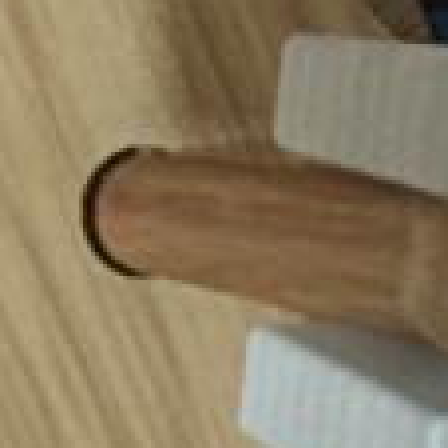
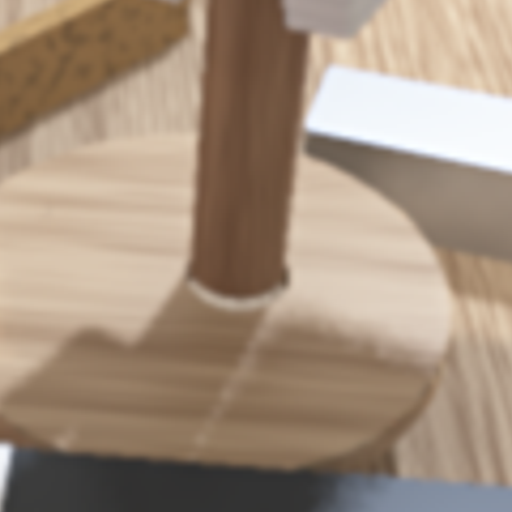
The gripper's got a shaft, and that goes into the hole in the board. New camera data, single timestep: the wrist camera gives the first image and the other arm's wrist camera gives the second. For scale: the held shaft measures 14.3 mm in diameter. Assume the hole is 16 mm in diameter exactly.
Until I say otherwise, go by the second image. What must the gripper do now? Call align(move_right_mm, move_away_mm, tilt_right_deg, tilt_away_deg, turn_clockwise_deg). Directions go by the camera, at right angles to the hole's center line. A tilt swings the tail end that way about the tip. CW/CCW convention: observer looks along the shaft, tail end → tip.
align(0.3, 0.5, 0, 0, 0)
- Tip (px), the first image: [151, 213]
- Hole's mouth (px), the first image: [142, 211]
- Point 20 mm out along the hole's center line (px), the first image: [215, 223]
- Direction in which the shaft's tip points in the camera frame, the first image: [-0.24, 0.06, 0.97]
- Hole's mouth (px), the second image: [237, 274]
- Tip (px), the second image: [236, 268]
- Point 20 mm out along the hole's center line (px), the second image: [247, 168]
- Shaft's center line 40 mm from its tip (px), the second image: [257, 41]
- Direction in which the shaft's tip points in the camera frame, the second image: [-0.02, 0.72, 0.69]
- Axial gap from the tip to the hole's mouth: 1.6 mm
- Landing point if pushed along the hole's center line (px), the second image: [236, 275]
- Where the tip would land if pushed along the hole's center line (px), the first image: [146, 212]
